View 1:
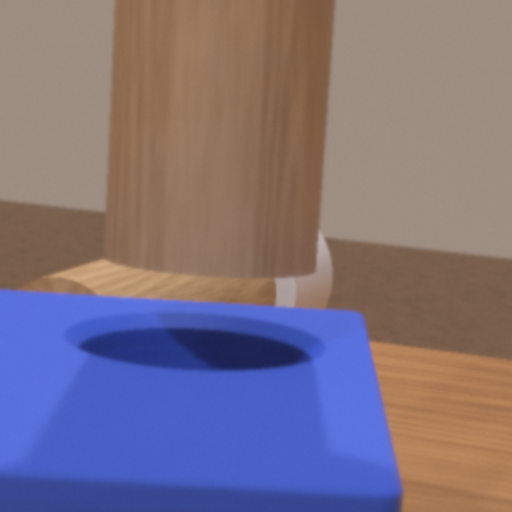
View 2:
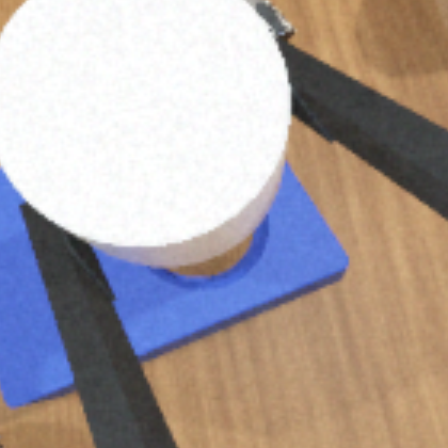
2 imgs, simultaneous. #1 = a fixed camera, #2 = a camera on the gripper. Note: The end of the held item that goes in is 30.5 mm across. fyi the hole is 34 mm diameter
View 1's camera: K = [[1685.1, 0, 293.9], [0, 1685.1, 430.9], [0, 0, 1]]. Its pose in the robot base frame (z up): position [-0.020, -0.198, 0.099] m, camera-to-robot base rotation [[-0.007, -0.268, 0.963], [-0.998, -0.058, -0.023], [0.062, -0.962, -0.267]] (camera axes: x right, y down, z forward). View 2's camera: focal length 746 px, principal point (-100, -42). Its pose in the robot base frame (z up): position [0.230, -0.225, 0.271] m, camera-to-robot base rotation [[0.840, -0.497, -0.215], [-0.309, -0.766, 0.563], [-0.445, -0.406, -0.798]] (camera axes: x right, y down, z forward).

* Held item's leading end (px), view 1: (210, 263)
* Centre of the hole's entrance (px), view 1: (195, 339)
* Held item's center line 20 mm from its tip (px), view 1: (218, 122)
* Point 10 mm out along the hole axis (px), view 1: (199, 271)
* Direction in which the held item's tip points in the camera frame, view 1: [-0.07, 0.98, 0.21]
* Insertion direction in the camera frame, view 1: [-0.06, 0.96, 0.27]
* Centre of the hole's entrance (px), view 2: (191, 214)
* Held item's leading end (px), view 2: (189, 213)
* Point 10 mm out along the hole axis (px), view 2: (186, 209)
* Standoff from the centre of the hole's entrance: 11 mm
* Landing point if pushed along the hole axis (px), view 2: (195, 219)
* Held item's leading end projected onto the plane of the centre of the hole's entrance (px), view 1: (206, 339)
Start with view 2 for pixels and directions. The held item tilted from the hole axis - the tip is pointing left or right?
Left
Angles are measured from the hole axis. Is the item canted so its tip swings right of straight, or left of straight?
Left
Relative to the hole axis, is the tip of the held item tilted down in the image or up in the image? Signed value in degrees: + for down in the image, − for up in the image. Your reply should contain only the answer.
0.8
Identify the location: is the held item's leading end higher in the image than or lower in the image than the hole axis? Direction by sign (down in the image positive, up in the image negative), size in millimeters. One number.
1
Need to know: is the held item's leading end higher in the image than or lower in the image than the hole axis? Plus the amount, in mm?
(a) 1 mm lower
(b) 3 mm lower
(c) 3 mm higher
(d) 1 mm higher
a
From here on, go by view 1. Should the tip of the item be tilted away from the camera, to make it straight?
Yes
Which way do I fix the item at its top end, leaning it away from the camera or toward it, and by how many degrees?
Toward the camera, 3.3°
